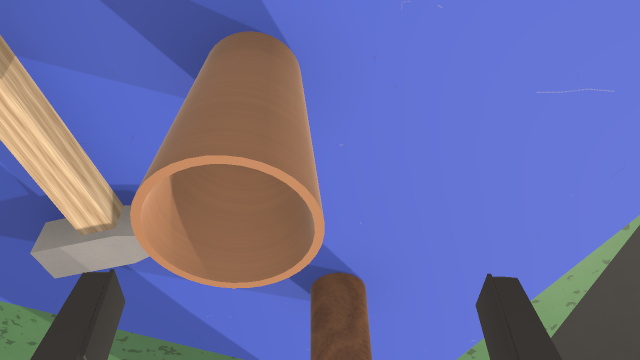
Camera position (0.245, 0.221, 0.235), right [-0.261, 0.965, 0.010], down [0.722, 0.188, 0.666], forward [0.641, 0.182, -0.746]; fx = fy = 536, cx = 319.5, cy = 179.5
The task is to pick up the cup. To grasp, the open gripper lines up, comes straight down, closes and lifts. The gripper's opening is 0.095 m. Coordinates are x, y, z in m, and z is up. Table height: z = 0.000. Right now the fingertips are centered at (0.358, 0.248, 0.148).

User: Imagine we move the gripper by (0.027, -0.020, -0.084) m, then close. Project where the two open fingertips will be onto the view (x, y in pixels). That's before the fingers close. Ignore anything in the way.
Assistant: (123, 148) and (359, 152)

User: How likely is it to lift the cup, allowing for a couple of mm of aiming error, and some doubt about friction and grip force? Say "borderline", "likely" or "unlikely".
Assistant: likely
